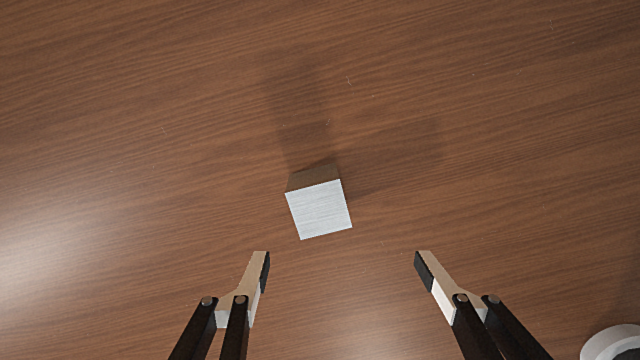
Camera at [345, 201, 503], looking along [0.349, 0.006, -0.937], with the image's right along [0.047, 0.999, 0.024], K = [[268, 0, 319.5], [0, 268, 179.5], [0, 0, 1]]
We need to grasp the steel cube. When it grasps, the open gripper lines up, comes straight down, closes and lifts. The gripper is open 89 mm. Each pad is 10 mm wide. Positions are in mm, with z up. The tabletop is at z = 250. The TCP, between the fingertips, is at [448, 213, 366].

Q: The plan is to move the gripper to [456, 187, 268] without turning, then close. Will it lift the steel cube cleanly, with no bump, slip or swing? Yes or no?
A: Yes

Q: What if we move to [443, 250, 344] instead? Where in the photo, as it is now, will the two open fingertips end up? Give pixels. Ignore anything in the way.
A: [327, 229] and [456, 229]

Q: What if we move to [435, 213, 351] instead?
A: [271, 227] and [407, 227]

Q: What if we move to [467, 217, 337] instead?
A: [283, 256] and [403, 255]

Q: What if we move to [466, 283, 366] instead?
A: [382, 275] and [519, 275]

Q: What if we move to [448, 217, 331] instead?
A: [282, 228] and [402, 228]

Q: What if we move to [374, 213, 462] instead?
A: [142, 246] and [624, 245]

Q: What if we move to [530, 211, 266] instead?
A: [290, 264] and [373, 264]

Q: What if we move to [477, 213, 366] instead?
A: [274, 295] and [410, 294]
